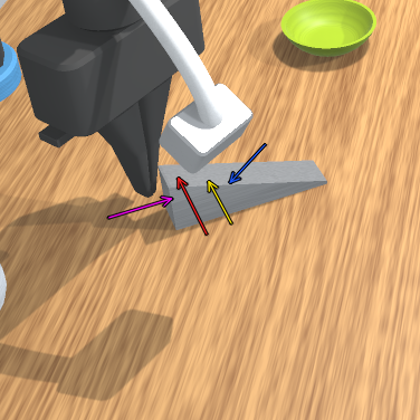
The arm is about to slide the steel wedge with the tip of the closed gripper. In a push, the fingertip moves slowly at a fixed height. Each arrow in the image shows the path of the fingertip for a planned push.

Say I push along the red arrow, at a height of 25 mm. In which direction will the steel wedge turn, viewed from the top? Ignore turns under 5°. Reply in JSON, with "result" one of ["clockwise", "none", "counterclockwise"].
{"result": "clockwise"}
